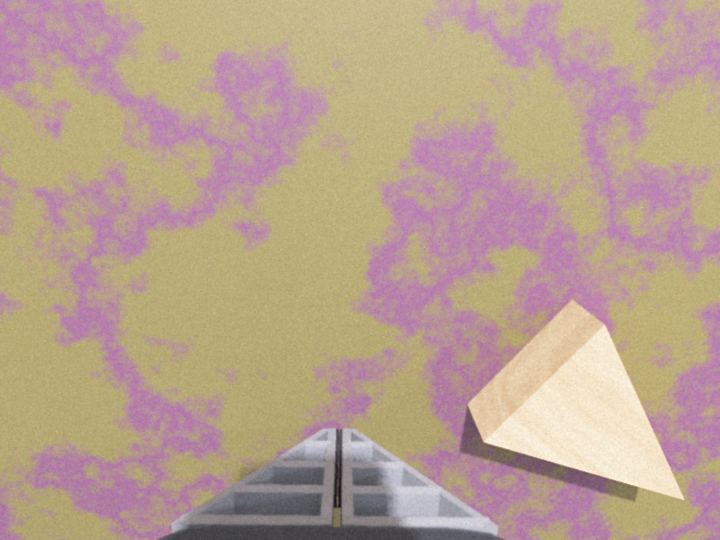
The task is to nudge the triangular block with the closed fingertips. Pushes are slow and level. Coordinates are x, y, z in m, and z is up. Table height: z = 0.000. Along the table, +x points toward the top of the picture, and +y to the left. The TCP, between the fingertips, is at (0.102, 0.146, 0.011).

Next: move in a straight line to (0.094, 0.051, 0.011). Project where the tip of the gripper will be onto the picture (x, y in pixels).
(634, 460)

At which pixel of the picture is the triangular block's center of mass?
(576, 406)

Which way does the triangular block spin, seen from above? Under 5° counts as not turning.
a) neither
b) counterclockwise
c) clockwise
b

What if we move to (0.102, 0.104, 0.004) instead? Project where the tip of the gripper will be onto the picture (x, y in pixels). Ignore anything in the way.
(465, 427)

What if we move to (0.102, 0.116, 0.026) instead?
(441, 476)
